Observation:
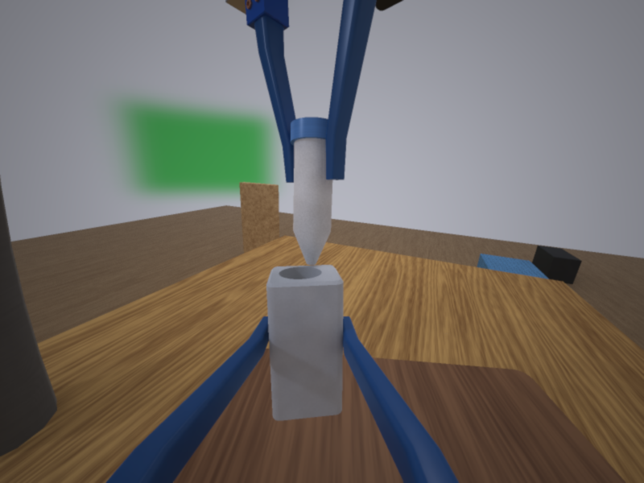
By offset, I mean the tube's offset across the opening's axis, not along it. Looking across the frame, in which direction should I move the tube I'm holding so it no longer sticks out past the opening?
To the left.
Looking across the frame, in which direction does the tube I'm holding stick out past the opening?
To the right.
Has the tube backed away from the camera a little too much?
Yes
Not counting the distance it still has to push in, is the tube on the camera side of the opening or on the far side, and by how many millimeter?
On the far side, 13 mm.
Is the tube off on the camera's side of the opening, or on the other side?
the other side
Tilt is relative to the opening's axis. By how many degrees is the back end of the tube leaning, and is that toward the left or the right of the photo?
2°, toward the right.
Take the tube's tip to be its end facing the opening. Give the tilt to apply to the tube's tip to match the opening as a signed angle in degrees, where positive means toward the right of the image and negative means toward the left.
+2°
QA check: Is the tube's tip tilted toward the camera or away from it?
The tip is tilted 2° toward the camera.
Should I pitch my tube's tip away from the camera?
Yes.
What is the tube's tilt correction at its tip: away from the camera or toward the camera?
The tip needs 2° away from the camera.
